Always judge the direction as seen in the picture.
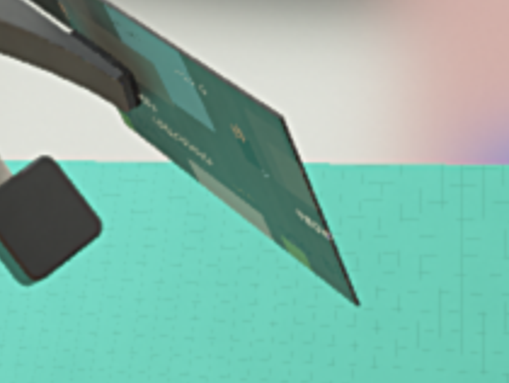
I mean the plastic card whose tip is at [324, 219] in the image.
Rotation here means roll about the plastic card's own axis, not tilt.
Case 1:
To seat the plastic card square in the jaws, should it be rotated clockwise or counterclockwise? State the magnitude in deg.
clockwise, 6°
